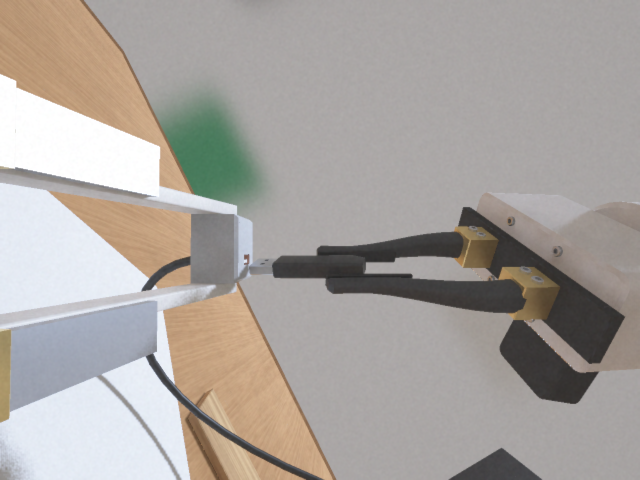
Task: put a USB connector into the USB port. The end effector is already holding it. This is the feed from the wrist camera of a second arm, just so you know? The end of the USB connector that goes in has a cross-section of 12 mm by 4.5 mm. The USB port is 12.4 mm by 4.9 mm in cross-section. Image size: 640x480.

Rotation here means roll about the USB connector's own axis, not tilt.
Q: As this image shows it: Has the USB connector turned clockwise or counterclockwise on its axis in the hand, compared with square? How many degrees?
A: Clockwise, 14°
